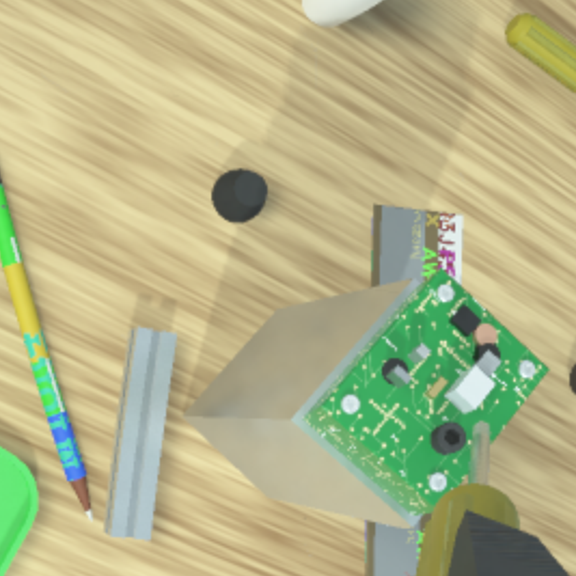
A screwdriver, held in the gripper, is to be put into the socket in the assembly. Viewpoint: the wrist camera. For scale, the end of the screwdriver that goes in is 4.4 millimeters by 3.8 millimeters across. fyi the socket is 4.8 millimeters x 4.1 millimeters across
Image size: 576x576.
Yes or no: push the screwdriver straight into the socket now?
No. Swing the screwdriver's rear end 15 deg up in the image and 30 deg farther from the camera, pivoting on its leading end. Roll it 22 deg clockwise, as seen from its rear end. Shift the screwdriver 0.6 mm up in the image. Then slide it straight in.
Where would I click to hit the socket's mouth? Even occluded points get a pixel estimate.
[452, 437]
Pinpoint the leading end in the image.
[481, 429]
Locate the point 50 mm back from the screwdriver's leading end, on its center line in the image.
[476, 502]
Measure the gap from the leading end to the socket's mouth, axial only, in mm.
20.2 mm
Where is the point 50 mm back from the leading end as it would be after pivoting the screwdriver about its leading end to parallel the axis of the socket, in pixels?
[574, 396]
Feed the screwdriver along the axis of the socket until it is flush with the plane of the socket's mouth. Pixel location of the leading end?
[453, 439]
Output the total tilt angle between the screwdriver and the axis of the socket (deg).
34 deg
